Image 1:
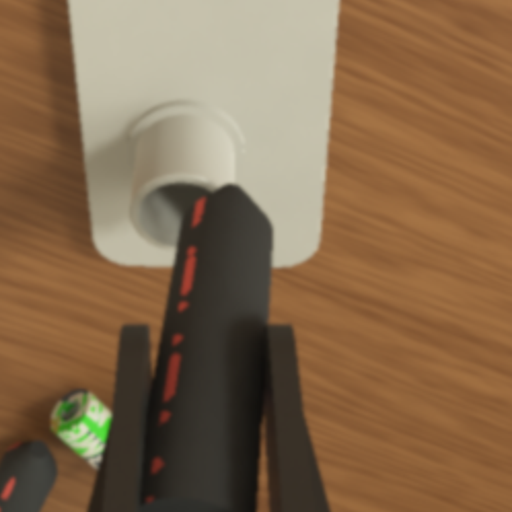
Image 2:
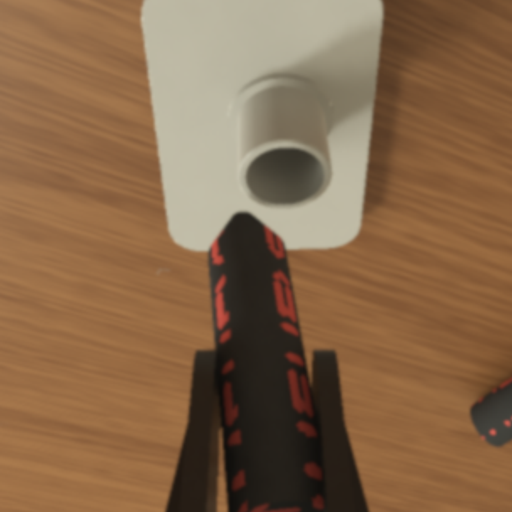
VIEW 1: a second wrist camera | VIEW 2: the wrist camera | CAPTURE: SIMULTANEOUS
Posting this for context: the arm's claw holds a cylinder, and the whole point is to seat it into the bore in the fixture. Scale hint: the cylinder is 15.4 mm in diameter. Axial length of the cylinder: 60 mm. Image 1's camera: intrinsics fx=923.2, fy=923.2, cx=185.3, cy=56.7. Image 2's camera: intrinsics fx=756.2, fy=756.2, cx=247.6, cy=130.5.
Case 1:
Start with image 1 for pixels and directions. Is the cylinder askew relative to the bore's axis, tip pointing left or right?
Right

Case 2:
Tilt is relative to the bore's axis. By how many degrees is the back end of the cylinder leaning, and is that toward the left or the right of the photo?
5°, toward the left.

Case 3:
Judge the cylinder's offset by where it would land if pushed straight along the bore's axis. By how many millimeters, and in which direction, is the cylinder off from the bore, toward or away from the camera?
8.5 mm toward the camera

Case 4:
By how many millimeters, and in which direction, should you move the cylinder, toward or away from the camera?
8.5 mm away from the camera
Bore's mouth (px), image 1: (182, 215)
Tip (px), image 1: (231, 194)
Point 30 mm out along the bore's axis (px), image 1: (174, 351)
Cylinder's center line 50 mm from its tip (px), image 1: (199, 456)
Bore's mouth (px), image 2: (284, 177)
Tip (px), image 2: (242, 219)
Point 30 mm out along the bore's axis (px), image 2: (293, 297)
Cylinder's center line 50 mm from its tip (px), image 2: (273, 455)
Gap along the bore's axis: 3.5 mm
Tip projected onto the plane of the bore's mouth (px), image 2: (242, 207)
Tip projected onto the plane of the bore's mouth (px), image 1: (231, 180)

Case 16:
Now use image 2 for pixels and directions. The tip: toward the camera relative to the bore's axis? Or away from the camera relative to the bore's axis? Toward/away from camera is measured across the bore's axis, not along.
Away

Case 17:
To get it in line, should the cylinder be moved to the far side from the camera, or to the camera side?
To the camera side, 8.2 mm.
